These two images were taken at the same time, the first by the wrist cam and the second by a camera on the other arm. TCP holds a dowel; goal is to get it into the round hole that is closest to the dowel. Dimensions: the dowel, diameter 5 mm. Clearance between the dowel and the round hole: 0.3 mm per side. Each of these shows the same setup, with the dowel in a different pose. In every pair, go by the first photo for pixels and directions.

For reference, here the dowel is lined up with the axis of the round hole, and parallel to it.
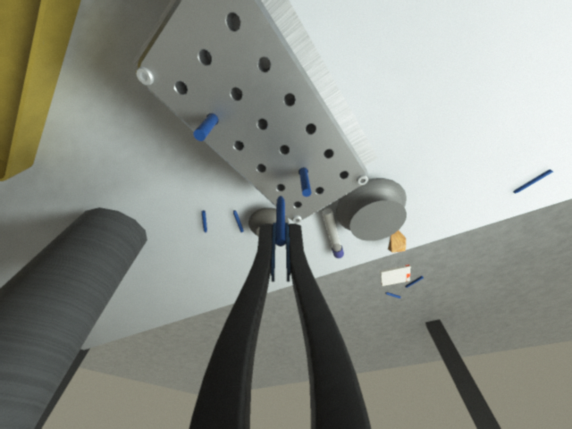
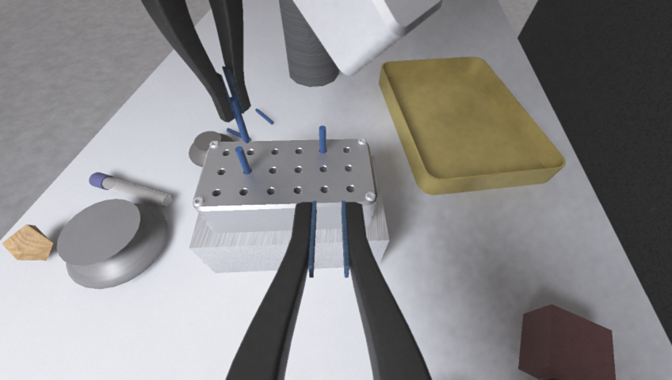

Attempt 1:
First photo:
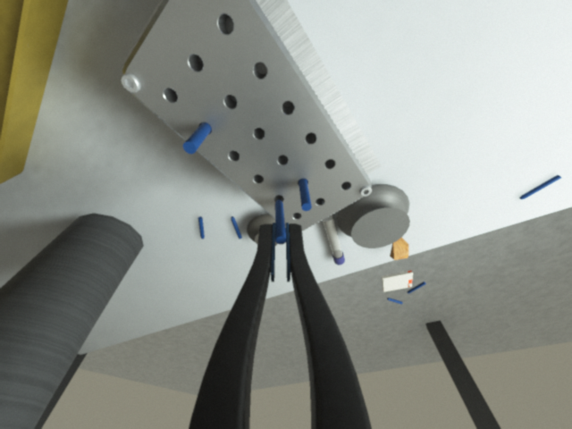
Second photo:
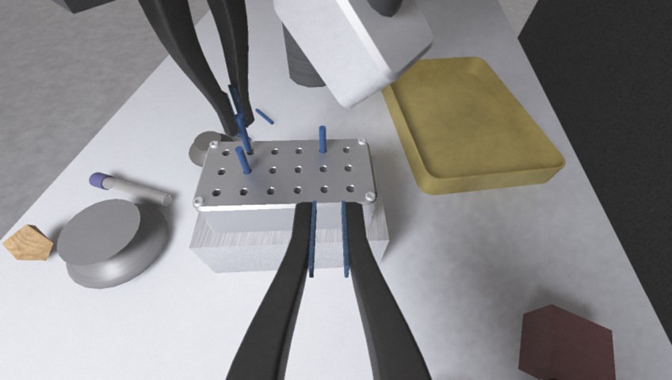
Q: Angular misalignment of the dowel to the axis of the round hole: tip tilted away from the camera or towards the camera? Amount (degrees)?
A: 7 deg away
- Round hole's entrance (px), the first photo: x=278, y=199
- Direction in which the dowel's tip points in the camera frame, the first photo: [-0.06, -0.55, 0.83]

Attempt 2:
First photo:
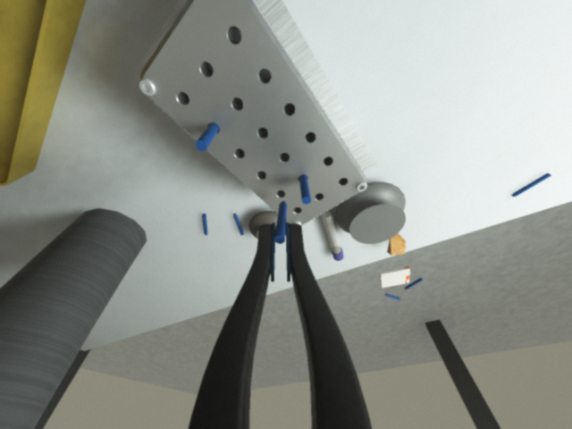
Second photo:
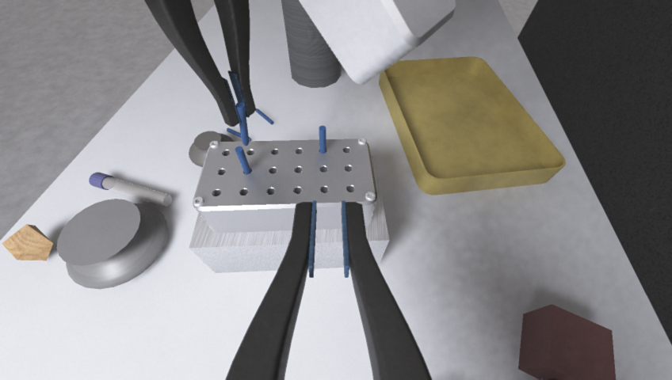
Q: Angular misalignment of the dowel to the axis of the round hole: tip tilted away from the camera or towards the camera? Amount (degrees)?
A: 9 deg away
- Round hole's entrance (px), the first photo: x=280, y=194
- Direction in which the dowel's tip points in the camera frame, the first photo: [0.03, -0.52, 0.85]

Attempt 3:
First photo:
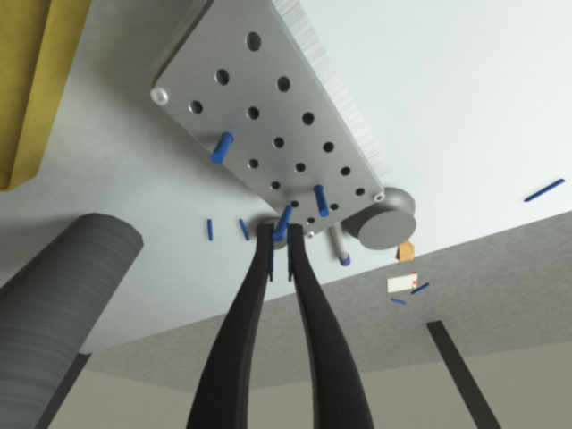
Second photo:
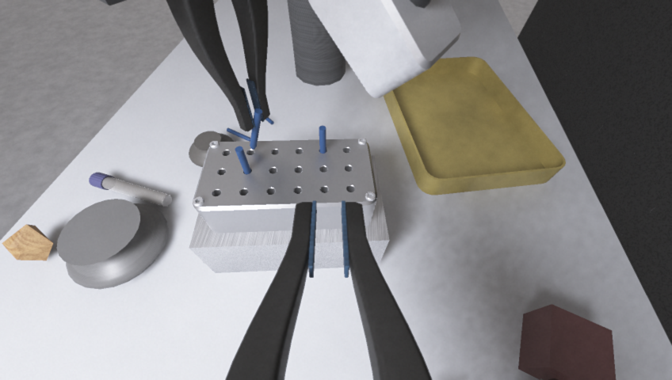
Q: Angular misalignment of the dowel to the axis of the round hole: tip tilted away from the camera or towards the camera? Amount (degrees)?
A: 16 deg away
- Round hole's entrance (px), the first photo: x=294, y=204
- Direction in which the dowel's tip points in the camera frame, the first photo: [0.17, -0.43, 0.89]

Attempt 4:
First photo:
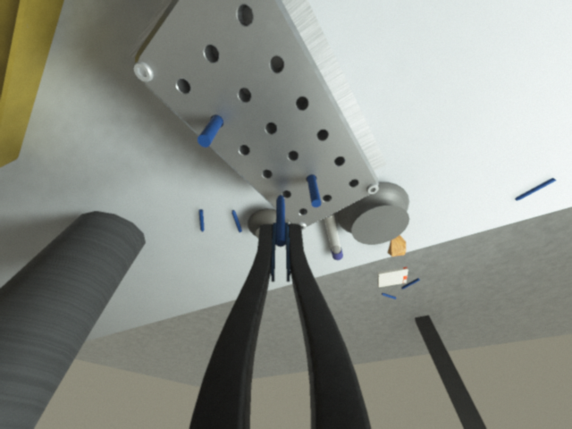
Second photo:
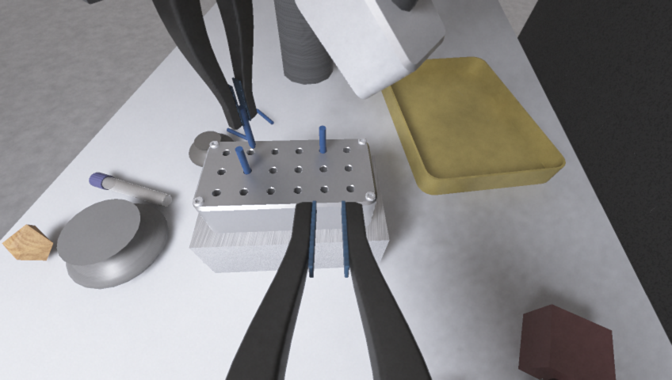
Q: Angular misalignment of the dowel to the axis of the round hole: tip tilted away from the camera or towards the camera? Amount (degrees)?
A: 0 deg
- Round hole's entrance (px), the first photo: x=286, y=194
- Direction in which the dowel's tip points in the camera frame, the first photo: [-0.02, -0.67, 0.74]
